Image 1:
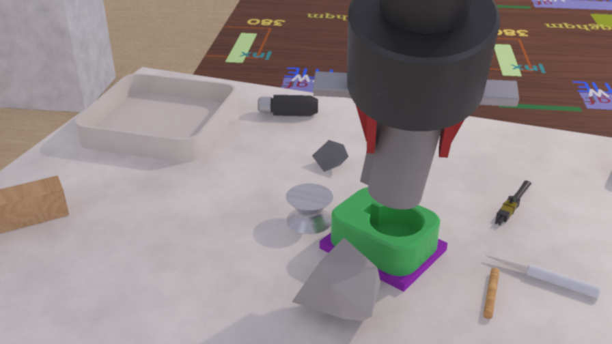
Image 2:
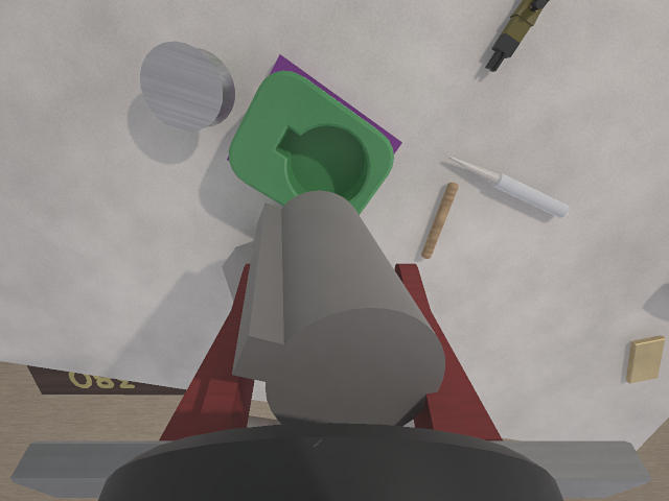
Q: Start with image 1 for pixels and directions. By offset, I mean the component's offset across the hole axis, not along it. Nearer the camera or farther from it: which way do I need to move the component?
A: Farther from it.
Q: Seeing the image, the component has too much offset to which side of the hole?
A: The left
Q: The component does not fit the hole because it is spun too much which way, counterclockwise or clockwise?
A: counterclockwise
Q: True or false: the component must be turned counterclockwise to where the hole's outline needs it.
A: False
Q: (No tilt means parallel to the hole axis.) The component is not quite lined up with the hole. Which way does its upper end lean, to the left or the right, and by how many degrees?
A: To the right, 8°
